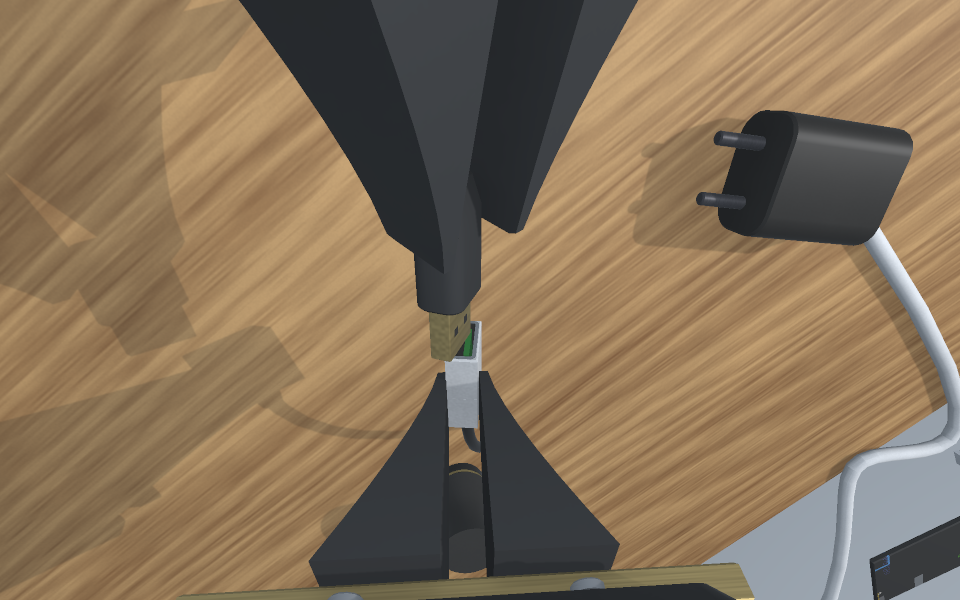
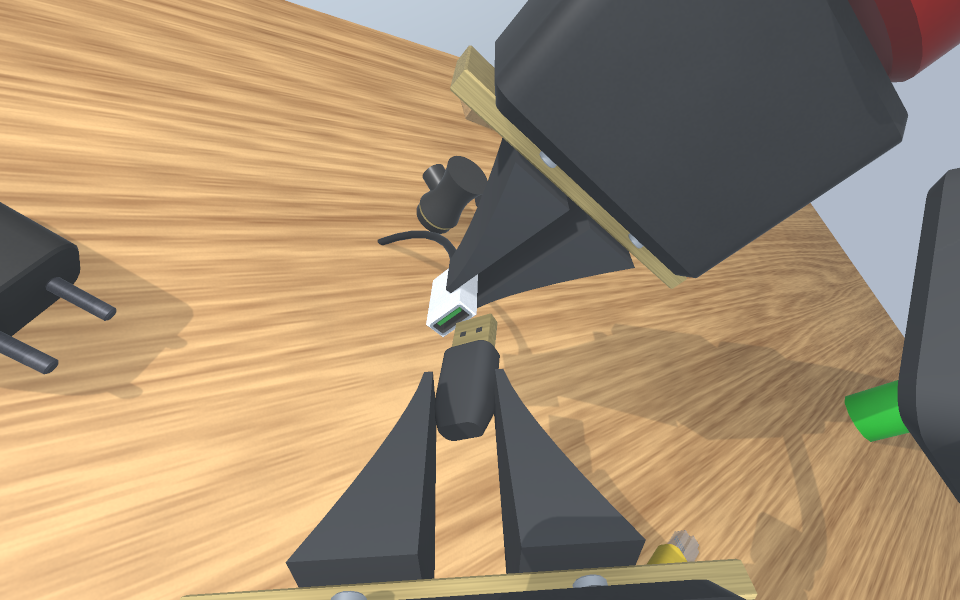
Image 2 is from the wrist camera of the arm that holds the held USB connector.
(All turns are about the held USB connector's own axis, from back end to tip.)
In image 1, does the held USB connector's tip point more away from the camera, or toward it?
away
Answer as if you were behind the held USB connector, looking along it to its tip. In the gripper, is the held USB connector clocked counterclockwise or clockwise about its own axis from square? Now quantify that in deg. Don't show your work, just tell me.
counterclockwise, 28 deg
